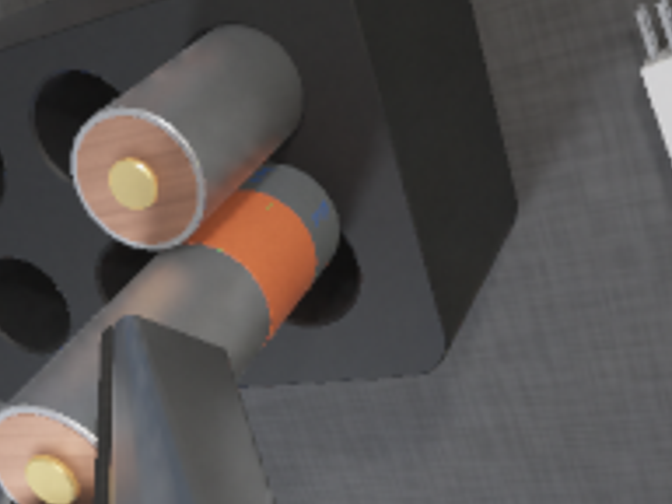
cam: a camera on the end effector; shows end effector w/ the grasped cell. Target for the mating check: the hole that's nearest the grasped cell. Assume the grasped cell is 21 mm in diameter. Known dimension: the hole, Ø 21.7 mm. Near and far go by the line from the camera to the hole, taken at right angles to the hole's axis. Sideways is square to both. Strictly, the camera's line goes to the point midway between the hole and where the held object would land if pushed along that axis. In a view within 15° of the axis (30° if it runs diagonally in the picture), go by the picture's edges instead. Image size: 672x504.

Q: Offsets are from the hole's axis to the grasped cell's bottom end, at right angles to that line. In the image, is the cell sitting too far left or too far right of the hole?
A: Left

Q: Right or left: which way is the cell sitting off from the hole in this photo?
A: left

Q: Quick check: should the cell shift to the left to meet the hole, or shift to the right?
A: It should shift to the right.

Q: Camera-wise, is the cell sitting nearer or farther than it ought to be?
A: nearer

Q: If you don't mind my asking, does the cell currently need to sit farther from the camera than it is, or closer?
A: farther

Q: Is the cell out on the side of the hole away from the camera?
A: No

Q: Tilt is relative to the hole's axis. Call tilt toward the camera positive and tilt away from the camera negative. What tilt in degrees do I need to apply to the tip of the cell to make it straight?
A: -2°

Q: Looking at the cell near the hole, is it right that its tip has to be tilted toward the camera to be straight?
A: No

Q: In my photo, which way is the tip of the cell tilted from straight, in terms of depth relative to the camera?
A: Toward the camera
